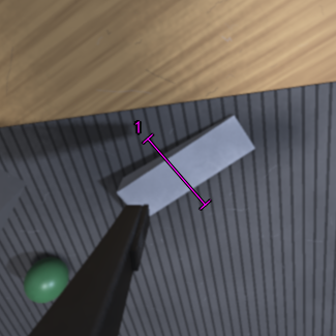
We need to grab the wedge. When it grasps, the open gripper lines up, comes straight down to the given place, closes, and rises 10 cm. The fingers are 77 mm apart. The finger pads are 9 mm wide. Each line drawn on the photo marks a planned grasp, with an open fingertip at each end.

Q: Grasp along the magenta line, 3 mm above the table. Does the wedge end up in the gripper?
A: Yes.
